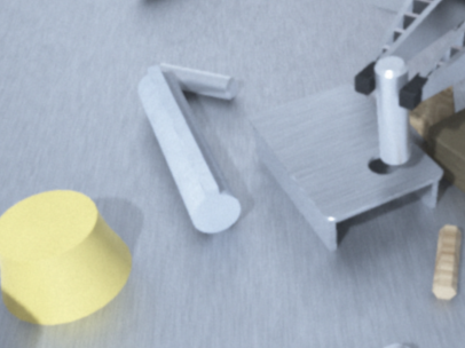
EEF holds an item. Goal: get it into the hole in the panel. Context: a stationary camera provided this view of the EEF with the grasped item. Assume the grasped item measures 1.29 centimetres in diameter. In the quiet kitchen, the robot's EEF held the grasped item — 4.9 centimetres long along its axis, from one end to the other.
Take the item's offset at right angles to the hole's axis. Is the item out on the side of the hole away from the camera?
No
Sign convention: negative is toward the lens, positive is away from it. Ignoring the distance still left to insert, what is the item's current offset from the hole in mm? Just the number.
-7
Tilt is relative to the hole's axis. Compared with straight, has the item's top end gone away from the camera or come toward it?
Toward
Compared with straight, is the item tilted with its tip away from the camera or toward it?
It's tilted with its tip away from the camera.
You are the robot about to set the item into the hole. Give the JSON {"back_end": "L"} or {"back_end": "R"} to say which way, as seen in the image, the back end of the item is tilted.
{"back_end": "L"}
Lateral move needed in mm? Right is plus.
-5 mm
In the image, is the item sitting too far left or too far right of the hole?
Right
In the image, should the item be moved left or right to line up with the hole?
Left
